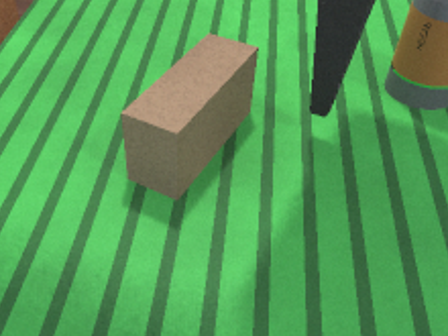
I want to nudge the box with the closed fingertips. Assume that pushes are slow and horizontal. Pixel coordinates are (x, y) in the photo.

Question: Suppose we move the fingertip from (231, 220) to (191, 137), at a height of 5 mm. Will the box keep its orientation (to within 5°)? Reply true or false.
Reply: false
